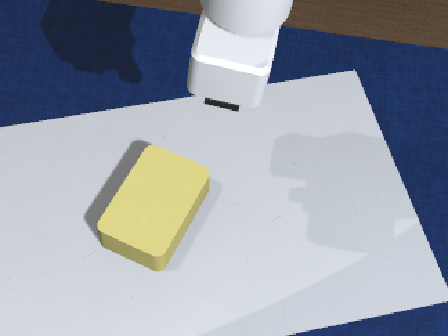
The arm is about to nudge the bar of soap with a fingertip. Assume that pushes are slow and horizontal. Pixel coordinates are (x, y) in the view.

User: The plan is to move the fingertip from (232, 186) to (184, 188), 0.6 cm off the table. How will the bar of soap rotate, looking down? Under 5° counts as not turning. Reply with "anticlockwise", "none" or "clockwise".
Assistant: anticlockwise
